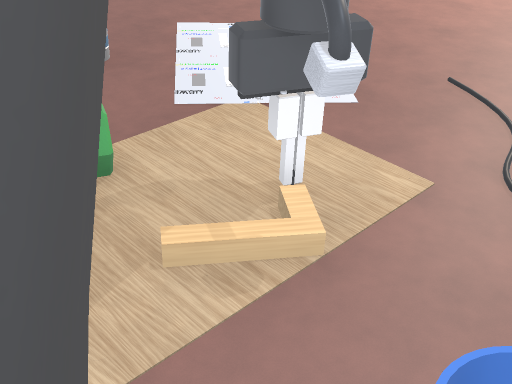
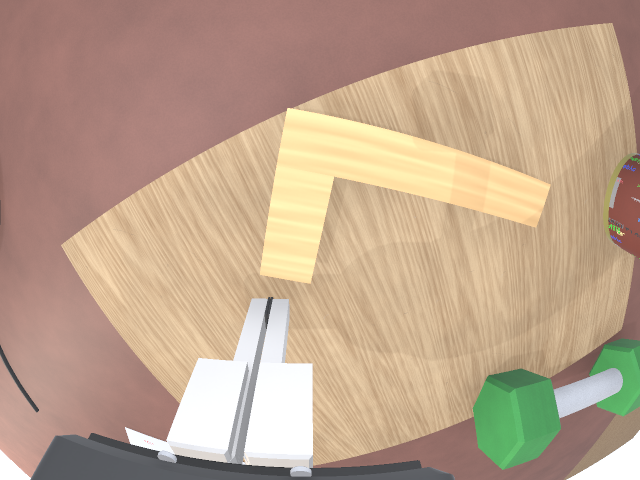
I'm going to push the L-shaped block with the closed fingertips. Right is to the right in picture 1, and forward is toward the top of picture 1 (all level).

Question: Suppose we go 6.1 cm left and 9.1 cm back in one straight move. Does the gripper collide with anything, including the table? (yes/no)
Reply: yes
